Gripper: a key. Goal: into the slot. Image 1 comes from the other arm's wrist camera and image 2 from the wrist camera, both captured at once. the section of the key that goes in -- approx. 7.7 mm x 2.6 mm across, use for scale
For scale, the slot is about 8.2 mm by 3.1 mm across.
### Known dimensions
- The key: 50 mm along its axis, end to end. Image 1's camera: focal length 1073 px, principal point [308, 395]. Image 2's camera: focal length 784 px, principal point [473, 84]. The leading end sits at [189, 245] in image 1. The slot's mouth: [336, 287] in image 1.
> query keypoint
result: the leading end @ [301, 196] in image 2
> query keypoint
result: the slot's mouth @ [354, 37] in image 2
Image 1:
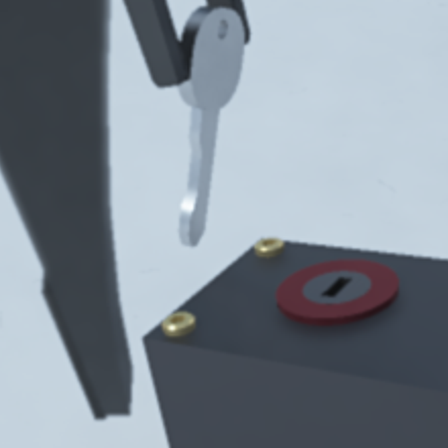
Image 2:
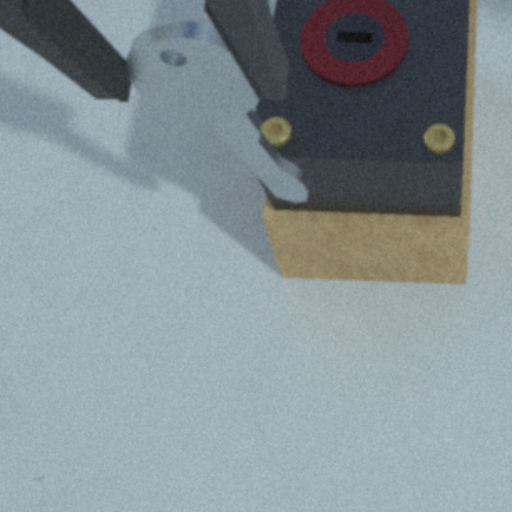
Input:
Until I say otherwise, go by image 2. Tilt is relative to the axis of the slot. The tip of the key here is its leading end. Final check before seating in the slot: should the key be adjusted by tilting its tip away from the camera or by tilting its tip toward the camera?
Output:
It should be adjusted by tilting its tip 15° away from the camera.
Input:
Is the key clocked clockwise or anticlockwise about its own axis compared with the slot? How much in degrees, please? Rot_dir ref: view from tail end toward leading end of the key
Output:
3° anticlockwise
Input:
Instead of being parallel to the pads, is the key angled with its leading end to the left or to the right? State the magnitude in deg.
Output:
17° right
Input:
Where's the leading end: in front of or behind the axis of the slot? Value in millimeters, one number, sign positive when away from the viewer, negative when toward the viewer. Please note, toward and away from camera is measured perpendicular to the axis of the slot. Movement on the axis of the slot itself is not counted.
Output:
-36
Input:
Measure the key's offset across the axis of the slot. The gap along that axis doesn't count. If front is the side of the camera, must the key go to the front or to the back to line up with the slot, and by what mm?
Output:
To the back, 36 mm.
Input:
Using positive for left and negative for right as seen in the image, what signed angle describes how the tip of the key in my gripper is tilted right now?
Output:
-14°
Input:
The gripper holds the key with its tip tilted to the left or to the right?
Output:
The tip is tilted to the right.
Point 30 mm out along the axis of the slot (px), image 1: [317, 142]
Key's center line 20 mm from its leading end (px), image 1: [200, 154]
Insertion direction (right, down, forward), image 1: [0.13, 0.83, 0.54]
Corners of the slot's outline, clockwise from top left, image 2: [337, 31], [373, 32], [371, 43], [335, 42]
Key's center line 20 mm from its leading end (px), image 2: [254, 140]
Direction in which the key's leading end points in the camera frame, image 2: [0.28, 0.61, 0.74]
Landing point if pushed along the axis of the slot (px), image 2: [303, 199]
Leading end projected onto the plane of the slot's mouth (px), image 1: [190, 252]
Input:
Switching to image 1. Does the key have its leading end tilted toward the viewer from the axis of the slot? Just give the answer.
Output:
Yes
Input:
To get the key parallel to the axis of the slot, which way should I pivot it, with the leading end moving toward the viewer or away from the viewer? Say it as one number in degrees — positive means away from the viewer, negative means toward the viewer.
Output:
+10
